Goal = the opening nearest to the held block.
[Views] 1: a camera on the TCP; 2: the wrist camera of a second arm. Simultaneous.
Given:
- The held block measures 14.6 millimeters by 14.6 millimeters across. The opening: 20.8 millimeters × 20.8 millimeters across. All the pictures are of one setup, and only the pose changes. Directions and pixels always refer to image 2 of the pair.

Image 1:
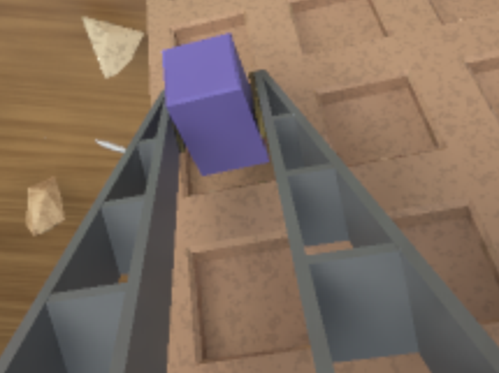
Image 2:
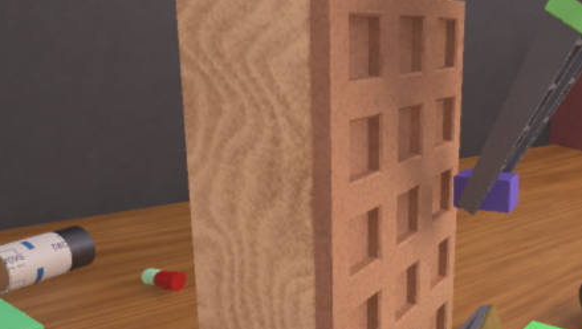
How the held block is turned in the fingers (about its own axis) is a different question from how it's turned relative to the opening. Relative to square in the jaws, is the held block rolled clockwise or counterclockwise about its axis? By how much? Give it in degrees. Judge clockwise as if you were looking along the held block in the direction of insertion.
0°

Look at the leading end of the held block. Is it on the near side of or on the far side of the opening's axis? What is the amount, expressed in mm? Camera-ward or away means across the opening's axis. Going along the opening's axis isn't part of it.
Near side, 4 mm

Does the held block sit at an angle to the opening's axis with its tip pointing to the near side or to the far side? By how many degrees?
Near side, 1°

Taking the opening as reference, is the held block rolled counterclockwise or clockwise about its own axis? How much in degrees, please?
0°

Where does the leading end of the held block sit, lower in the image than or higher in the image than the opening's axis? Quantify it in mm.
Higher, 5 mm

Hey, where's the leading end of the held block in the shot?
(458, 187)

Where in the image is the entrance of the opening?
(442, 195)

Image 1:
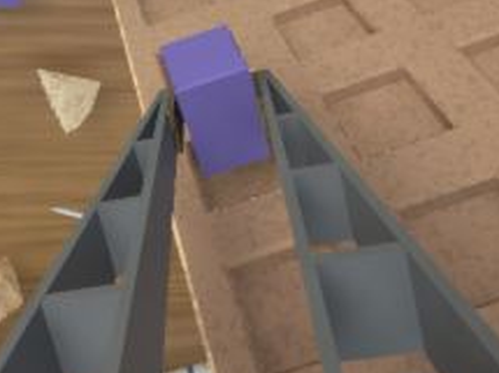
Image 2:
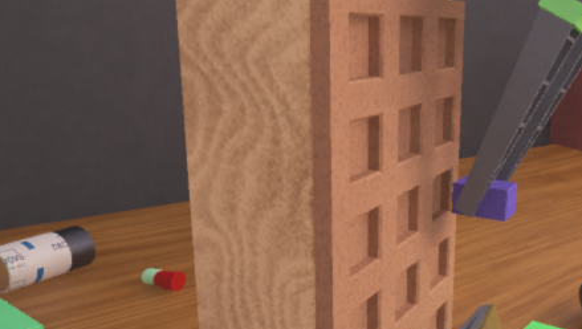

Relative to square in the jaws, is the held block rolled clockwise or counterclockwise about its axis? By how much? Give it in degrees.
Counterclockwise, 11°

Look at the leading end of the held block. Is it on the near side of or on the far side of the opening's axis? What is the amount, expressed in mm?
Far side, 1 mm

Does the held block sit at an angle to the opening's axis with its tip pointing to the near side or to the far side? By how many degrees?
0°

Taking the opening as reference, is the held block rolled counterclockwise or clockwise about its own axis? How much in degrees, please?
0°

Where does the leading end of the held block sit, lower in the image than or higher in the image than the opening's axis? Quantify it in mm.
Higher, 2 mm

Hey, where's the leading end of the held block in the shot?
(457, 194)

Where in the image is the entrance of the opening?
(442, 195)

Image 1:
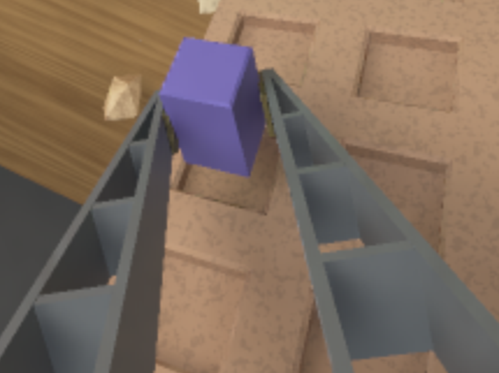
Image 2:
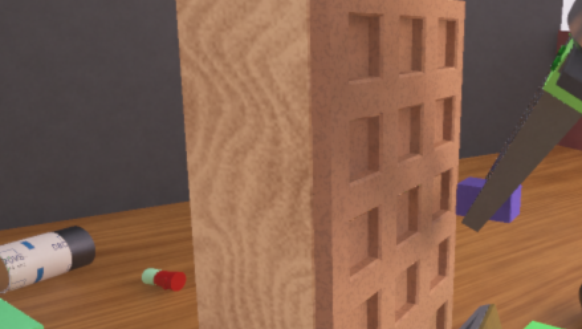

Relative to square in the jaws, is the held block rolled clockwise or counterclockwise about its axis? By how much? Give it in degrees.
Clockwise, 25°

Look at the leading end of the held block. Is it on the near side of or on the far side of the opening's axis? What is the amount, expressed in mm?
Near side, 1 mm

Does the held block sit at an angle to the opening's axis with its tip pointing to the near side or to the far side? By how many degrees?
0°

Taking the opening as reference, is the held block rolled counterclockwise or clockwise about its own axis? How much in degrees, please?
0°

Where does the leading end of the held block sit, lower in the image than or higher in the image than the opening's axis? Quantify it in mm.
Higher, 1 mm

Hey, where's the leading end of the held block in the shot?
(461, 195)

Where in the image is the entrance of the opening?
(442, 195)

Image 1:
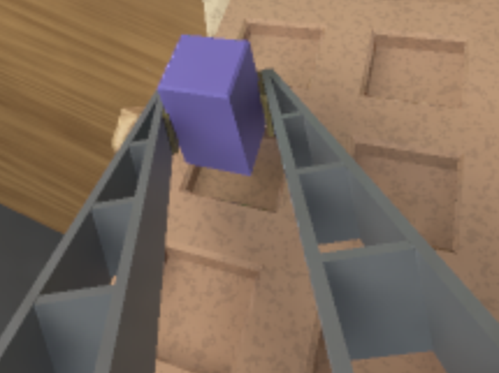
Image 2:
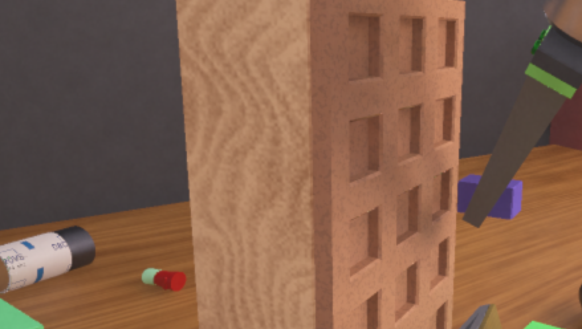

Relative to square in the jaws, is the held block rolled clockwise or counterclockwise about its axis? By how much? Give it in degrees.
Clockwise, 24°

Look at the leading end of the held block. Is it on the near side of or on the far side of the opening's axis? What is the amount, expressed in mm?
0 mm

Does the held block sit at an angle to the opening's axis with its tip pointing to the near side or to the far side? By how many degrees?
0°

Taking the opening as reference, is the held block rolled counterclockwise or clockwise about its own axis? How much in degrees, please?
0°

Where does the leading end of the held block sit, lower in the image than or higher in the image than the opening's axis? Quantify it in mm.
Higher, 3 mm

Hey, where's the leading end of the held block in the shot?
(462, 192)

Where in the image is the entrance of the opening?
(442, 195)

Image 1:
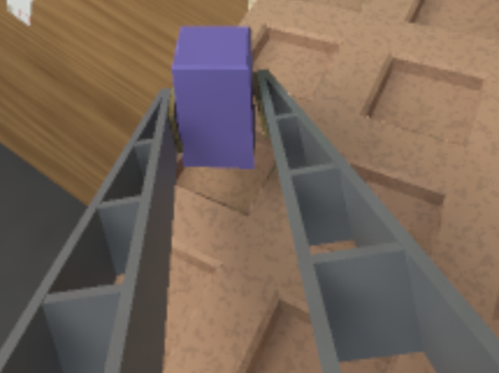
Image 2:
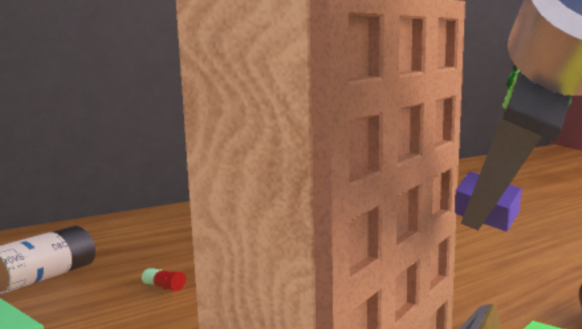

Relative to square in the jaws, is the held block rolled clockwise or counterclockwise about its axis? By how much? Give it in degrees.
Clockwise, 9°

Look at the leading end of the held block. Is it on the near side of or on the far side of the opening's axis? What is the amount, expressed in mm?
Near side, 3 mm

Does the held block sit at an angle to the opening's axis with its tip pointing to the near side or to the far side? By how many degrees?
Near side, 2°

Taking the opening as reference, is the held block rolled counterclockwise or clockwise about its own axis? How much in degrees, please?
Counterclockwise, 25°

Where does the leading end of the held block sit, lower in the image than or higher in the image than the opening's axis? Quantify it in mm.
Higher, 3 mm

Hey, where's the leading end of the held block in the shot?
(461, 192)

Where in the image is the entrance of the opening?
(442, 195)
